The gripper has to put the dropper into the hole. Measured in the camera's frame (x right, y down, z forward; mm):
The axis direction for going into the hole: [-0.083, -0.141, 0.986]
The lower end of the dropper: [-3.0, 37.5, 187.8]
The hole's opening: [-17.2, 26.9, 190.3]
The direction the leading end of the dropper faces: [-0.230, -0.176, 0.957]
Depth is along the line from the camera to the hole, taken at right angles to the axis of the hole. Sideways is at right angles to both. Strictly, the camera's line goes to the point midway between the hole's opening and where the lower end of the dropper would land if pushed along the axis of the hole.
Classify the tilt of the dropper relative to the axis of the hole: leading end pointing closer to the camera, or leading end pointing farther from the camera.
closer
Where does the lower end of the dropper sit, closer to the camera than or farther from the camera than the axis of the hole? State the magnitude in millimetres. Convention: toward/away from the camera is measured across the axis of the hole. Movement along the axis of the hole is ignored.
farther, 11.2 mm
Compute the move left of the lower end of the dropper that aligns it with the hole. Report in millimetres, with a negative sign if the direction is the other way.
+12.9
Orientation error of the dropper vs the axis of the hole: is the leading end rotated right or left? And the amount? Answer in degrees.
left, 8°
